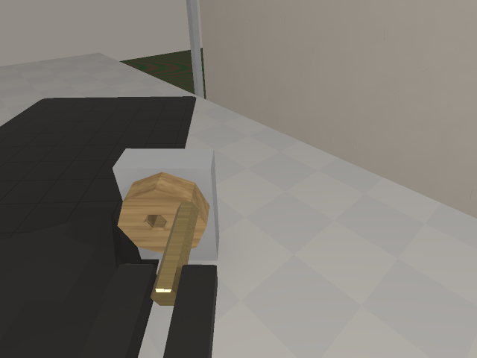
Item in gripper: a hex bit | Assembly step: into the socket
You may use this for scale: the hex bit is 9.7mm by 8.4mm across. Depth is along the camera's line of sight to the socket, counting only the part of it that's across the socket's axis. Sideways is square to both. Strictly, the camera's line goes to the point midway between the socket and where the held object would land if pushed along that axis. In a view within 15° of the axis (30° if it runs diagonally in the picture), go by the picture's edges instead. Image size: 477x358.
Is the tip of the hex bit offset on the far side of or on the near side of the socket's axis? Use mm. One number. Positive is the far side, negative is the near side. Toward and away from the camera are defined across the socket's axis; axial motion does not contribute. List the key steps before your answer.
Tip at (188, 208), socket at (156, 222)
Gap along the axis ≈ 5.3 mm
Pushed straight in, it lands at (190, 201)
Its miss has a component of 29.5 px to the near side
Scale that way ≈ 1.52 px/mm
Offset = 29.5 / 1.52 = 19.4 mm
So: -19.4

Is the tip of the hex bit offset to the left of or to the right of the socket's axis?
Right

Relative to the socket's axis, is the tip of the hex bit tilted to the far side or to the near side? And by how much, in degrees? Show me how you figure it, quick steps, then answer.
If it were straight, the hex bit would be seen about 43° from end-on
It's seen about 41° from end-on
Its back end leans 43 - 41 = 2° to the near side, so its tip points to the far side
So: Far side, 2 degrees

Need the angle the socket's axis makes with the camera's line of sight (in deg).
47 degrees

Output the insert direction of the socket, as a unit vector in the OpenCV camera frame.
[0.00, -0.59, 0.81]

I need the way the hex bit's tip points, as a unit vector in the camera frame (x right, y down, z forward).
[0.00, -0.55, 0.84]
